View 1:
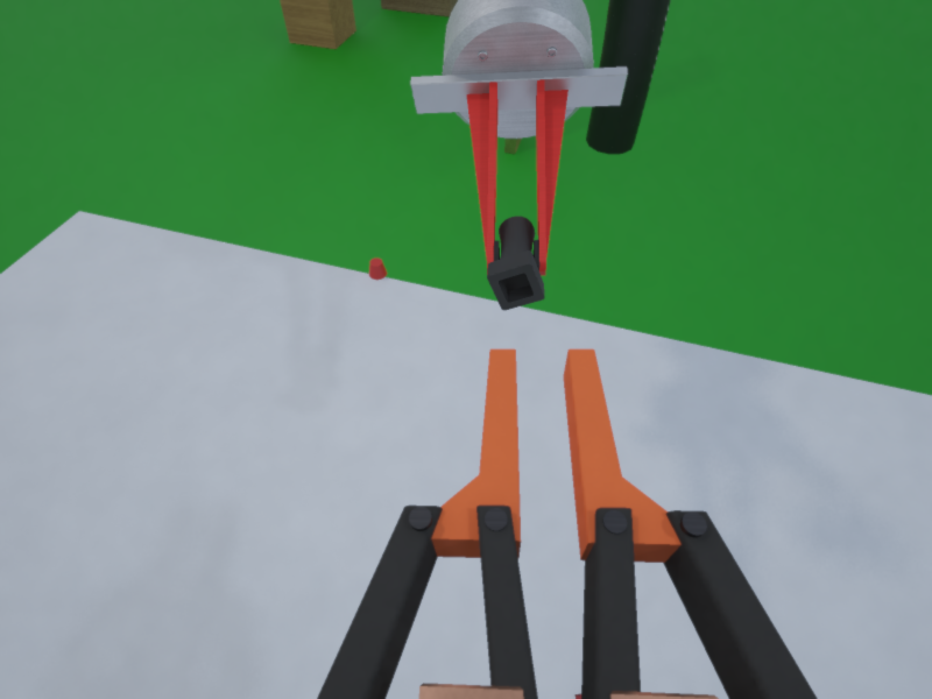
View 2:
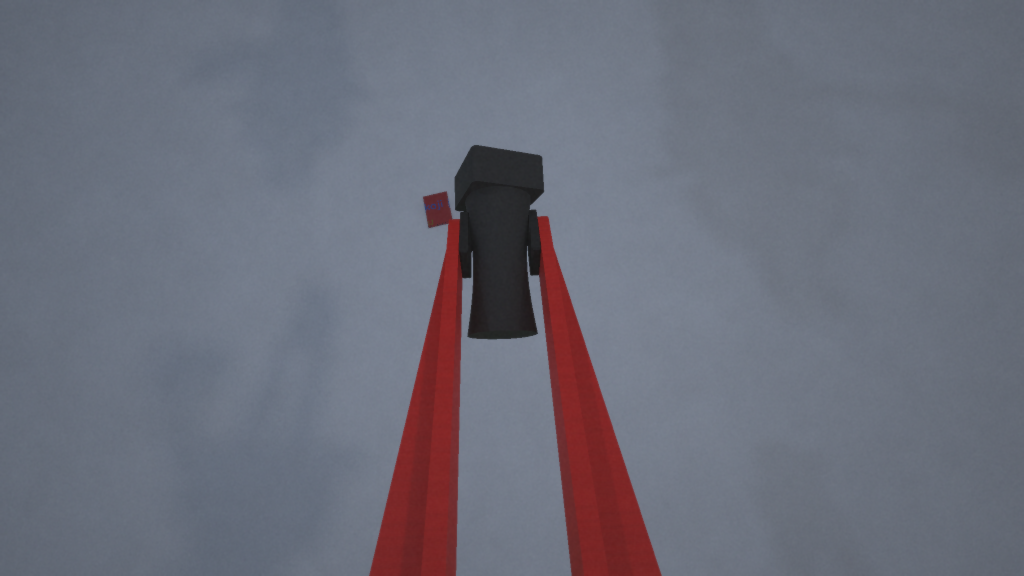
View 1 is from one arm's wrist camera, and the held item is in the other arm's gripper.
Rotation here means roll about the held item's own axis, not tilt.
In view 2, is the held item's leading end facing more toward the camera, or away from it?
away

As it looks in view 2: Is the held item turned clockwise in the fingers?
yes
